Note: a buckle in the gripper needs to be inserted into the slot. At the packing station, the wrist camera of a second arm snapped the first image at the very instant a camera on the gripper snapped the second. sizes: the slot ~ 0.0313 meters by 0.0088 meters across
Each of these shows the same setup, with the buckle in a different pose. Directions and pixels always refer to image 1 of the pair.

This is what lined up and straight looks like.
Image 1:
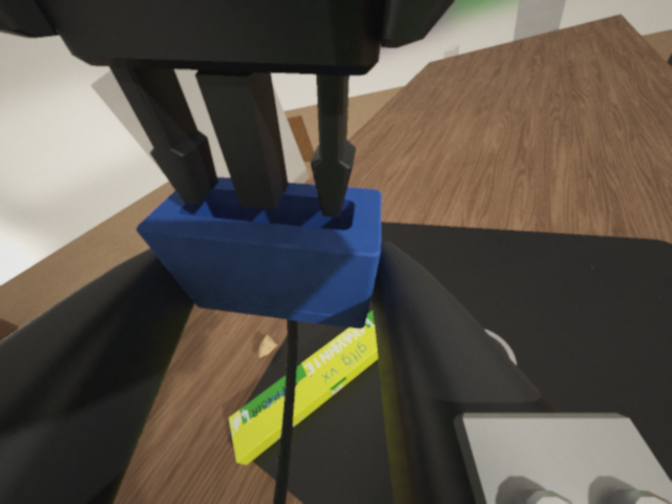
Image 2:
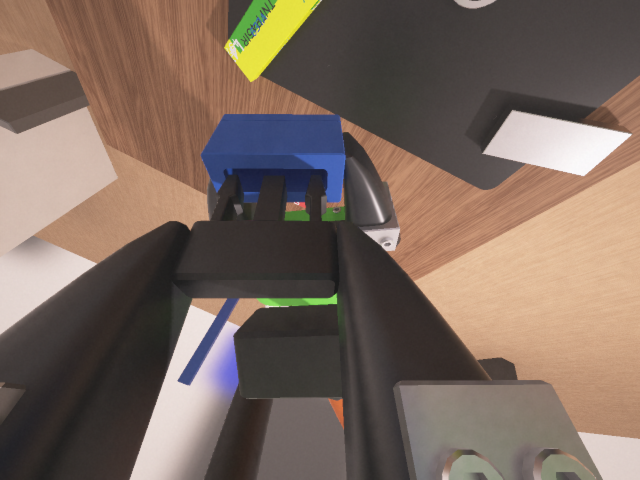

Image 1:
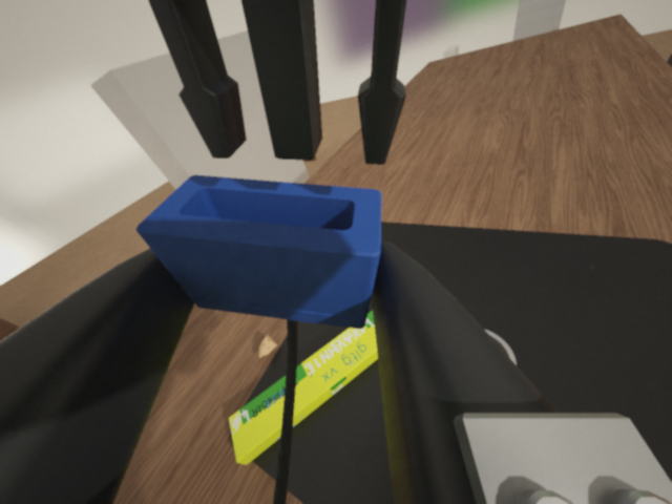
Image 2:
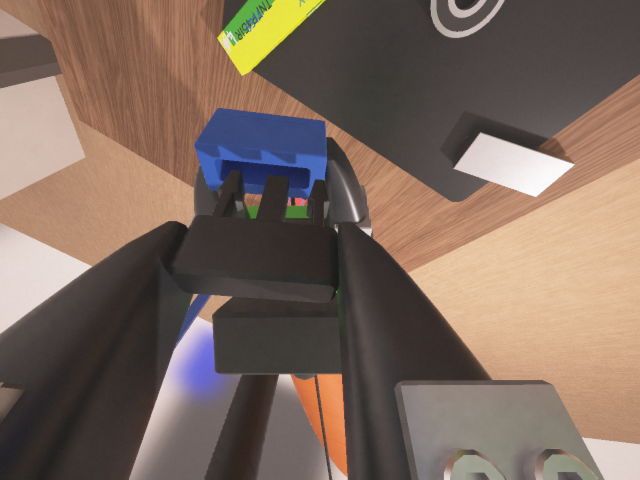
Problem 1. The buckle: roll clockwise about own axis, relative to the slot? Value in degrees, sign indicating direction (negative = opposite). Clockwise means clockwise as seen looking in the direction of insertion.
0
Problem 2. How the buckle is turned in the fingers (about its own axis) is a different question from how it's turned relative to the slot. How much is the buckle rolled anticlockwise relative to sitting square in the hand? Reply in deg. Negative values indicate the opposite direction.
-6
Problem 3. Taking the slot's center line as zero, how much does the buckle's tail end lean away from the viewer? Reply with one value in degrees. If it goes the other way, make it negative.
1
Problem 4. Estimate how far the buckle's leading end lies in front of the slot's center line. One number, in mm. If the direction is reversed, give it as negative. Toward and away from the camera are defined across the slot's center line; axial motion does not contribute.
-1
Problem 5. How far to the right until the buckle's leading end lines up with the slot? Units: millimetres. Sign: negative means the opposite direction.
-7
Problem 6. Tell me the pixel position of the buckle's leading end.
(300, 150)
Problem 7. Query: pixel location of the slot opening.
(268, 207)
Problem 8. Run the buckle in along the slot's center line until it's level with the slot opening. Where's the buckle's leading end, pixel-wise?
(305, 198)

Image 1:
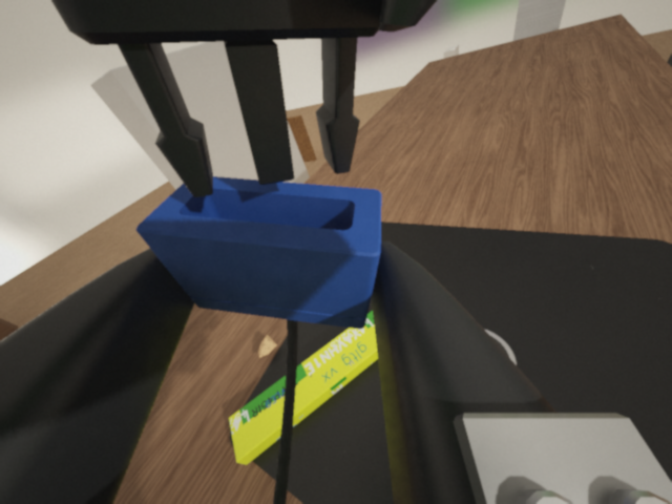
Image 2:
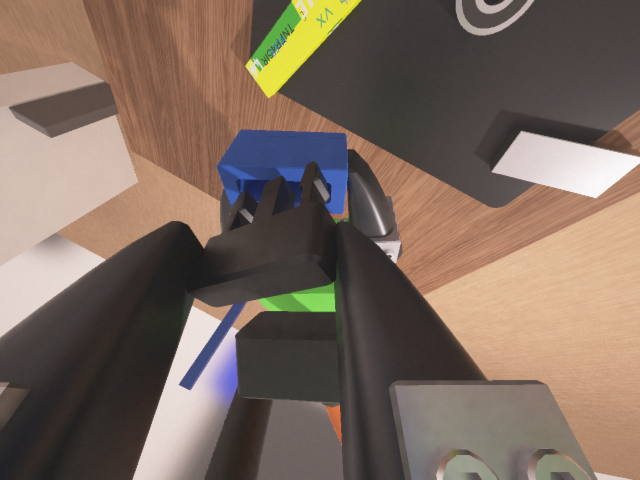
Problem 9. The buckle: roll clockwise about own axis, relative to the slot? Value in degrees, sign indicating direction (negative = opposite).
-27
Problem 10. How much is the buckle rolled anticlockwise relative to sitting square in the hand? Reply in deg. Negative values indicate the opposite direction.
27
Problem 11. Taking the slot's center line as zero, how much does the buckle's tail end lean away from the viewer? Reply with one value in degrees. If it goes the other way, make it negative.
0
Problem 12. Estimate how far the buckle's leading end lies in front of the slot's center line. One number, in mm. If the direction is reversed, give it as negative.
-4
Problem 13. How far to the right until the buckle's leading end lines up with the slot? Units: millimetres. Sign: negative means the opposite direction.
-2
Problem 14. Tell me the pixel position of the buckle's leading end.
(274, 173)
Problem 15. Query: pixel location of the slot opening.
(268, 207)
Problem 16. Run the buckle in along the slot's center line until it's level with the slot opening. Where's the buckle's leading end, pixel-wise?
(278, 192)

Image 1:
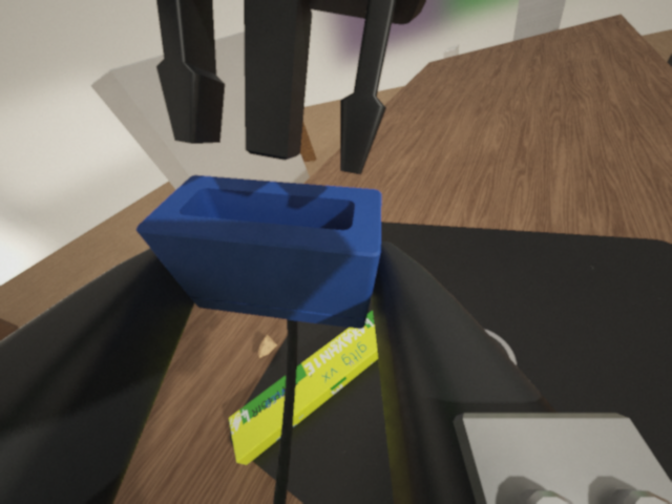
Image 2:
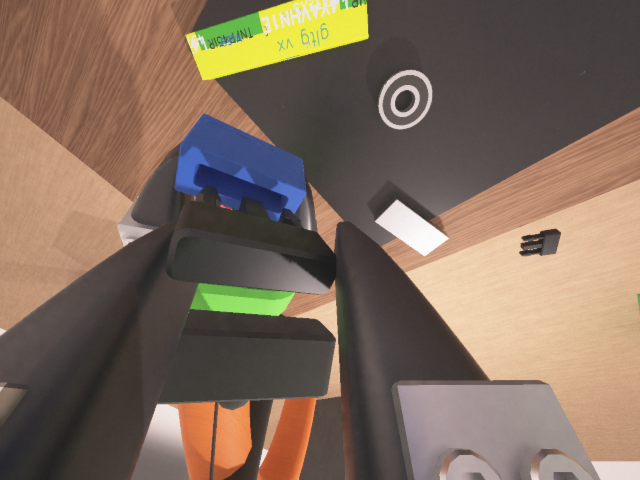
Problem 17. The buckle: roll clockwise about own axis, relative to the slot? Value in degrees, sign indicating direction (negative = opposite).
0
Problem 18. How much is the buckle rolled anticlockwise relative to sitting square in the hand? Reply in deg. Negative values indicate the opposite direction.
-25
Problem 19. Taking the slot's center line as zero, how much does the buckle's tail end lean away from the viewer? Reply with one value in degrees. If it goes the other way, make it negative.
17
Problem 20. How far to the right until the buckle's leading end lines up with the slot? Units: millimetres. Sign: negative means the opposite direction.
-3
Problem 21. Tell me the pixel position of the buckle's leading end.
(275, 155)
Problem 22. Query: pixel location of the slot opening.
(268, 207)
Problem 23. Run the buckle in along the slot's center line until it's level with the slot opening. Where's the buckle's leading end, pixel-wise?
(284, 206)
